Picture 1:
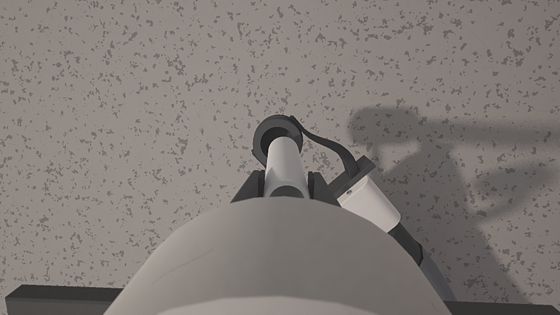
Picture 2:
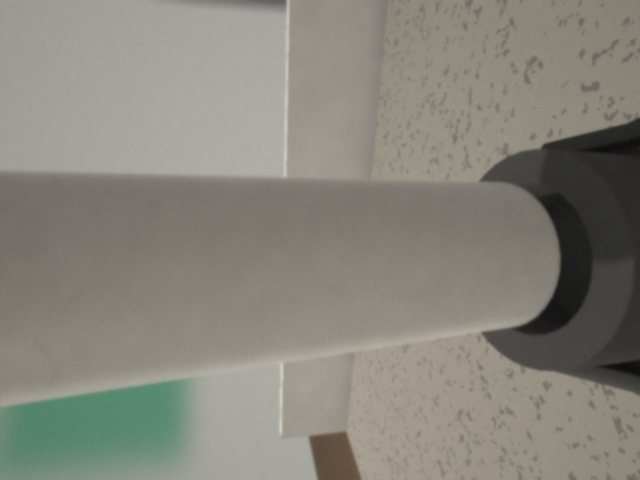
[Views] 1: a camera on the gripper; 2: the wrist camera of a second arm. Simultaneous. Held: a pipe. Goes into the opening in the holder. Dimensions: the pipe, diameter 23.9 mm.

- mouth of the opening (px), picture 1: (277, 144)
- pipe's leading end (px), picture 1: (283, 151)
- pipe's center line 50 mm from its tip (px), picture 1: (284, 170)
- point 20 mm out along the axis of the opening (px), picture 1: (276, 147)
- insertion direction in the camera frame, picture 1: [0.03, -0.18, 0.98]
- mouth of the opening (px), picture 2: (522, 258)
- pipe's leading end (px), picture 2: (494, 254)
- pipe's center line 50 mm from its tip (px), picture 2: (179, 274)
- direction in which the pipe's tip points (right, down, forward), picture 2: [0.92, -0.04, 0.38]
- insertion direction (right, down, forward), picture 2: [0.95, -0.01, 0.31]
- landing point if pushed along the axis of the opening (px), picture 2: (551, 253)
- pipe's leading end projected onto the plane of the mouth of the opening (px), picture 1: (283, 149)

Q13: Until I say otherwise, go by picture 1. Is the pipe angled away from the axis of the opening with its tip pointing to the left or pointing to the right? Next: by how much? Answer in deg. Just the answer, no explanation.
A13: left, 2°

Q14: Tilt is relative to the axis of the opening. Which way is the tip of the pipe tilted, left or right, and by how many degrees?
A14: Left, 2 degrees

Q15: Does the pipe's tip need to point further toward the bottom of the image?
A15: Yes

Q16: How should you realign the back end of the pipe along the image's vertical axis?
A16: Tilt it up

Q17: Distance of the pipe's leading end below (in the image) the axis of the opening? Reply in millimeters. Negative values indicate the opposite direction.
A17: 4.2

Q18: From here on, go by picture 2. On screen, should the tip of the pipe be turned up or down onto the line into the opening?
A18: down

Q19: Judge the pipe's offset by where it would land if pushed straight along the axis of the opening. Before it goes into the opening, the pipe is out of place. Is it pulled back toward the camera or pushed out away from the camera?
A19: Pulled back

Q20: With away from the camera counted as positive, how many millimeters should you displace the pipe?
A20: 6.6 mm
